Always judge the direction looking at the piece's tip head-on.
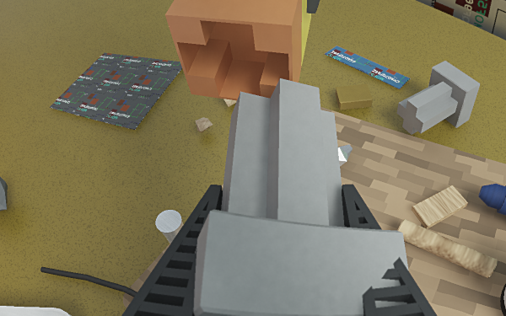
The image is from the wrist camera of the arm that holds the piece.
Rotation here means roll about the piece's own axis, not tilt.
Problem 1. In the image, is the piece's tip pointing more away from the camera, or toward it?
Away
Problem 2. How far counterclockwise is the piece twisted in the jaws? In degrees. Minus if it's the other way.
20.2
